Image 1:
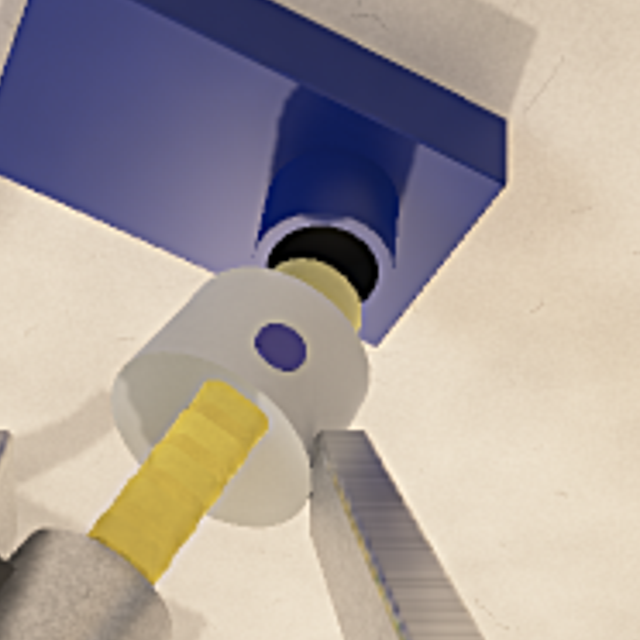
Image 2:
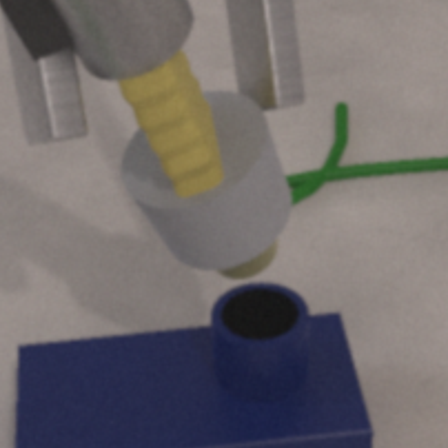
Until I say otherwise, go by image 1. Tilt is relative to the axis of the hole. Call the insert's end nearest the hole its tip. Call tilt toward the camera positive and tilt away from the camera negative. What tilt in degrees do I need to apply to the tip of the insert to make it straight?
-1.8°
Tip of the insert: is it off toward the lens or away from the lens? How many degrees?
Toward the lens, 1.8°
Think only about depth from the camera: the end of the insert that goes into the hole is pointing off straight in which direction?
Toward the camera
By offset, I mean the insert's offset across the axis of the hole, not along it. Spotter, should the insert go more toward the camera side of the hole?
No
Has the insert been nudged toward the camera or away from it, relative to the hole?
Toward it
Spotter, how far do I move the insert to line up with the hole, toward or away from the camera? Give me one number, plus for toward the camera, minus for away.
-4.7 mm
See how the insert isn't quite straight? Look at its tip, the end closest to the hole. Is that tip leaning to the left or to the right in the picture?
Right
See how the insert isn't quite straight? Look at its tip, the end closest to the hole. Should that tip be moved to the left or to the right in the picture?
Left
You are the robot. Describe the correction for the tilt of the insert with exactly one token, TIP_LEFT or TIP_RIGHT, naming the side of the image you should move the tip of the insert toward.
TIP_LEFT
